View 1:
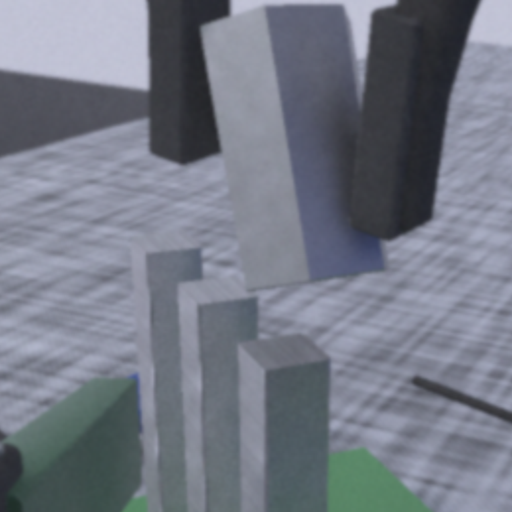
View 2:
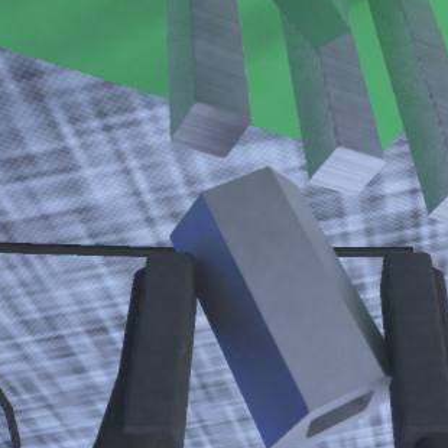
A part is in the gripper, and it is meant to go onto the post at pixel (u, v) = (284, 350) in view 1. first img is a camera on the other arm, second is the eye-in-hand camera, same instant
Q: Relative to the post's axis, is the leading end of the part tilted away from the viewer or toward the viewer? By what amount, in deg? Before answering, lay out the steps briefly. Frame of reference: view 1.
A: If it were straight, the part would be seen about 70° from end-on
It's seen about 90° from end-on
Its tail end leans 90 - 70 = 20° away from the viewer, so its leading end points toward the viewer
Answer: toward, 20 degrees
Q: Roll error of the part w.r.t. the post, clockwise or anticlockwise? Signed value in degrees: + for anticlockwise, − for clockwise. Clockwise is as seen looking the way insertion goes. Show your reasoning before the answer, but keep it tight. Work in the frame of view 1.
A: Across its leading end, its midline runs from (264, 289) to (380, 271)
Matched to the post, that would run from (293, 285) to (352, 275)
So it's rolled about 29° anticlockwise
Answer: 29
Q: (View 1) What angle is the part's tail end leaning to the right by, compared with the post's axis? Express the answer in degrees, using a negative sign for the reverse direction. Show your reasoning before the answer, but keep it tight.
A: Leading end at (320, 280)
30 mm back along its center line: (284, 60)
If it were straight, that would be at (324, 56)
The difference has a component of 40.6 px to the left
At about 7.71 px/mm, that's 40.6 / 7.71 = 5.3 mm
Its tail end leans asin(5.3 / 30) = 10° that way, so its leading end points to the right
Answer: -10
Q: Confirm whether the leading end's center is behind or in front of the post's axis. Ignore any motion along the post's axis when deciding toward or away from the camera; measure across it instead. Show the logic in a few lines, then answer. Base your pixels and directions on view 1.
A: View 1: leading end at (320, 280), post at (284, 350)
View 2: leading end at (233, 208), post at (211, 131)
Let g be the gap along the axis, d the offset away from view 1's camera, and s the offset to the right in view 1
s ≈ 4.7 mm
In view 1 it looks 9.7 mm out along the axis: 0.92 g + 0.4 d - 0.01 s = 9.7
In view 2 it looks 2.6 mm across the axis (right is positive): 0.59 d - 0.81 s = 2.6
Solving: g = 5.9 mm, d = 10.9 mm
Answer: behind
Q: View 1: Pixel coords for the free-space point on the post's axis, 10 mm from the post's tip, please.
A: (284, 278)
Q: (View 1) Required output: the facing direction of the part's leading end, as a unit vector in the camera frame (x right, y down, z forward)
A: [0.15, 0.98, 0.12]
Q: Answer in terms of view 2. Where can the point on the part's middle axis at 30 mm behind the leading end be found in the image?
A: (323, 383)
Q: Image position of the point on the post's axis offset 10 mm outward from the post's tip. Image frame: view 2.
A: (214, 182)
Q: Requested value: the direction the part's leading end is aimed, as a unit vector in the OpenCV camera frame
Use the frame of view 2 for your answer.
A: [-0.44, -0.75, 0.49]
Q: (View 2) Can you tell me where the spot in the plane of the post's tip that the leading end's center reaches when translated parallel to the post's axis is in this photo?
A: (231, 179)
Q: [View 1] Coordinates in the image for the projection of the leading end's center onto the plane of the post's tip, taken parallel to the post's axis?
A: (319, 320)
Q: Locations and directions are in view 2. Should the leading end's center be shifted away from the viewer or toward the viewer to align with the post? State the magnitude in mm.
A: toward, 11.7 mm
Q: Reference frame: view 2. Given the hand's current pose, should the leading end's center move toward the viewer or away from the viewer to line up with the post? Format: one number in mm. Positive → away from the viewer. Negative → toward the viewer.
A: -11.7
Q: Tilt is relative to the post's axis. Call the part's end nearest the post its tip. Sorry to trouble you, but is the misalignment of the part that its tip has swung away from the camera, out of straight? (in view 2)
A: No
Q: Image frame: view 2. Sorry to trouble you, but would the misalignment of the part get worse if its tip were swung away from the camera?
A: No
